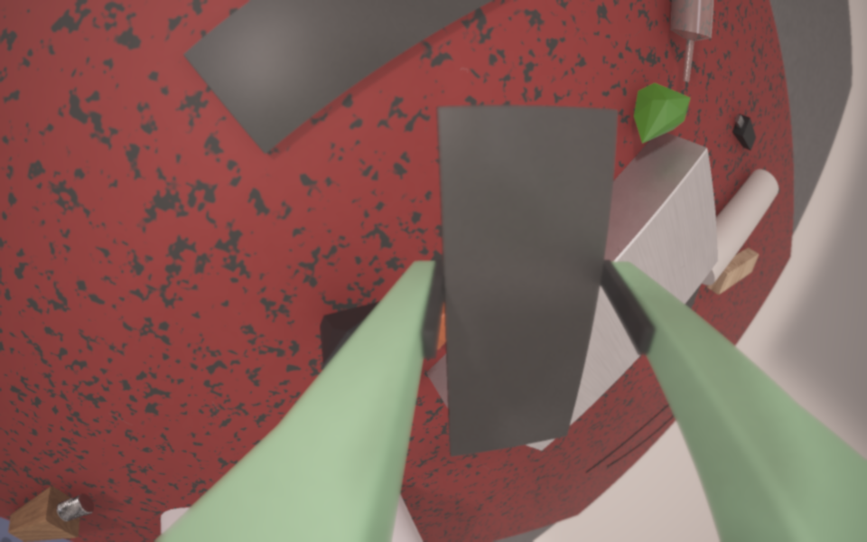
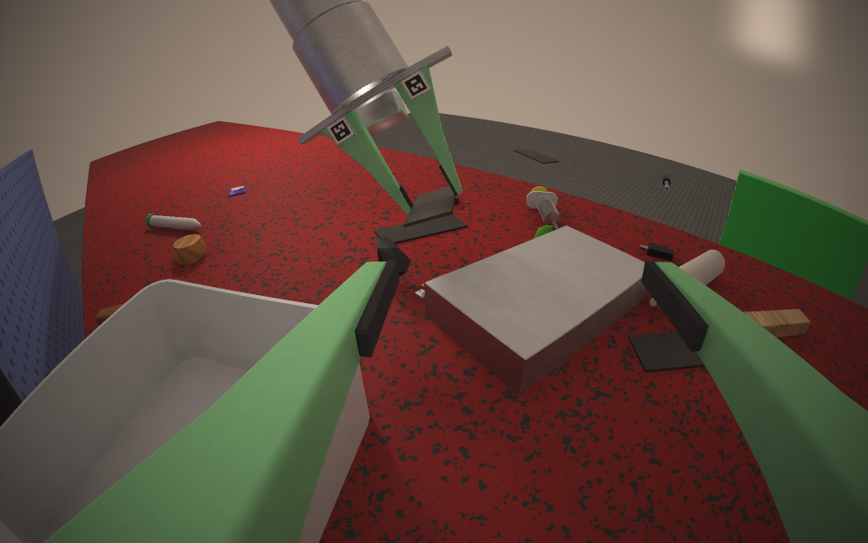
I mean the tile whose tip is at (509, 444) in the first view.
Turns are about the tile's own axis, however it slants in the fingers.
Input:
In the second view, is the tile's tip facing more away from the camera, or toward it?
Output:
Toward
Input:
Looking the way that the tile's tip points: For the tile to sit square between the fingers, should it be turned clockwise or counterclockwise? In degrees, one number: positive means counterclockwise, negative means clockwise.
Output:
-12
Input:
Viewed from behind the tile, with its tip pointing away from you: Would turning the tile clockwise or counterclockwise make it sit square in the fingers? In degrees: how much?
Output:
Clockwise, 12 degrees
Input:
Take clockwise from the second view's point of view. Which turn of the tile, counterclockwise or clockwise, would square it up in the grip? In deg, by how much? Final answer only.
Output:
Counterclockwise, 12 degrees
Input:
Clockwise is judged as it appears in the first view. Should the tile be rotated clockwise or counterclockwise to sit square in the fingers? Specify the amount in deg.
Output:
Clockwise, 12 degrees
